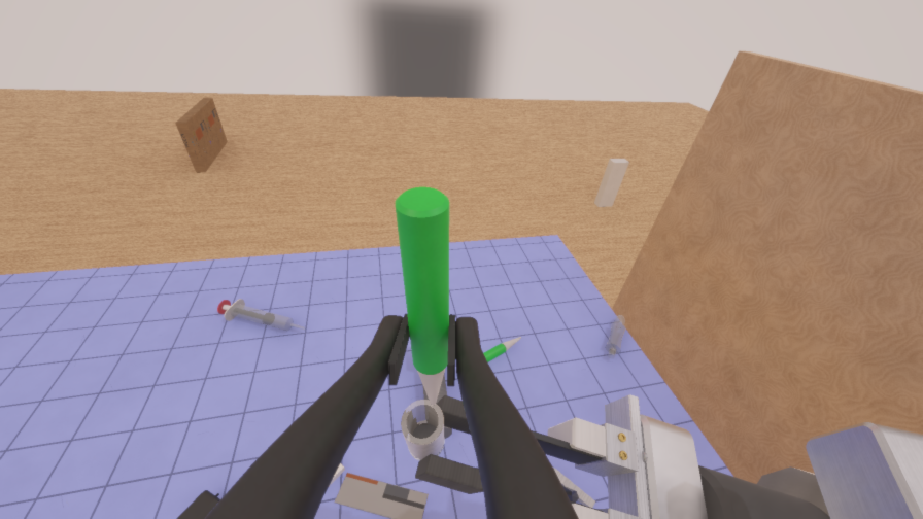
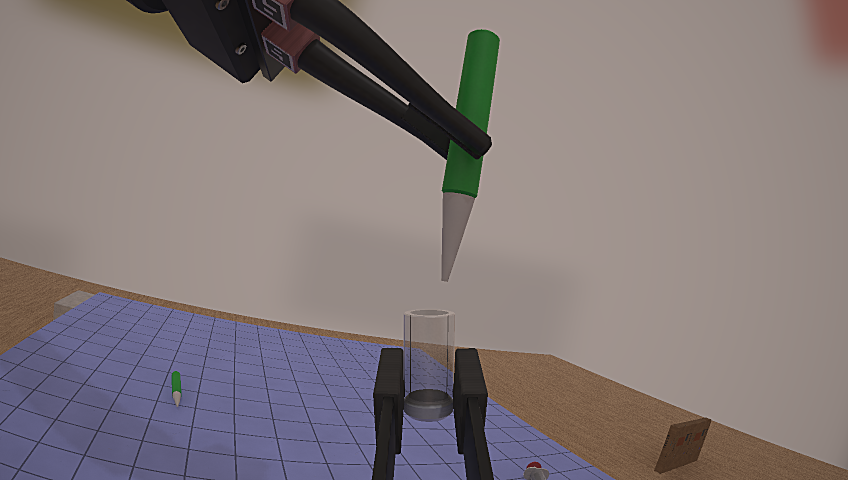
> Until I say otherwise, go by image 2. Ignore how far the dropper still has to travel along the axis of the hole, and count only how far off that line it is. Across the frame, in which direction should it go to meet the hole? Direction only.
left

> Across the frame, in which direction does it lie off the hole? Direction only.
right

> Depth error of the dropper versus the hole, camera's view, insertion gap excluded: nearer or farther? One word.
nearer

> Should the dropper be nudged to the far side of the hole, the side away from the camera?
Yes

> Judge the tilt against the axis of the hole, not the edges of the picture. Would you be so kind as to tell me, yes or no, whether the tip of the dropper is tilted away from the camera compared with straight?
No

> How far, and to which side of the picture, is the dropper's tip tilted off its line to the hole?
9° to the left
